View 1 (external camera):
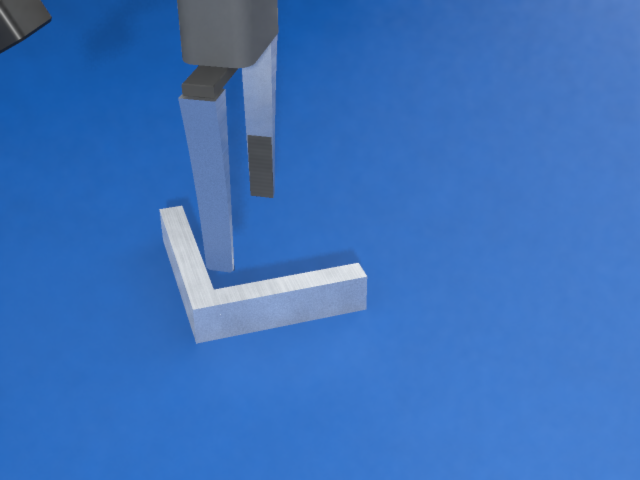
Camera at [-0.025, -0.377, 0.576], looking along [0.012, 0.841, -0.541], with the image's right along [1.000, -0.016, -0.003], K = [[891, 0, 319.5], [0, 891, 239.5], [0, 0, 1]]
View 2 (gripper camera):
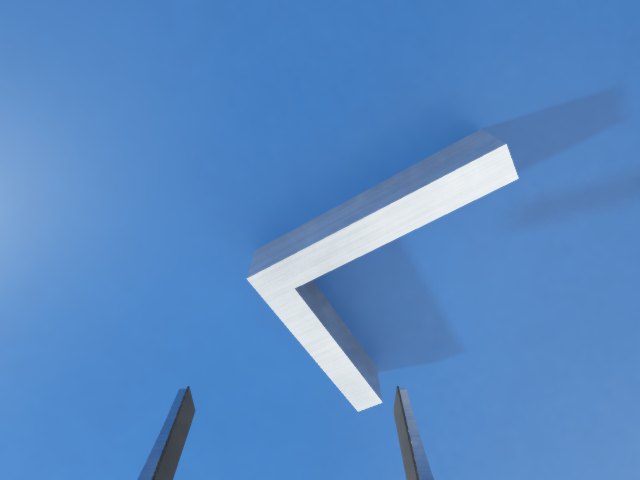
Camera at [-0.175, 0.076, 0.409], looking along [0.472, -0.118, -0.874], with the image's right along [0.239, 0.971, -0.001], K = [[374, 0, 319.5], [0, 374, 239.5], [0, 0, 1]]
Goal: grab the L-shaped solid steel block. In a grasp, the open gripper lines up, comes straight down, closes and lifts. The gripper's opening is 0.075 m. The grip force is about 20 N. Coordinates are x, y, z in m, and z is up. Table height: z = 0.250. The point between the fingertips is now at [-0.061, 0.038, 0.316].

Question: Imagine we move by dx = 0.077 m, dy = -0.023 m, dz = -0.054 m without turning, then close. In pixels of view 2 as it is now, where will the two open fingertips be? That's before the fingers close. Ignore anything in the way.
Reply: [235, 411] and [360, 411]

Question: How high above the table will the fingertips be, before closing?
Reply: 0.013 m

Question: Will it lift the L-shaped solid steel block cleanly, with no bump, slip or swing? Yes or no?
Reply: No
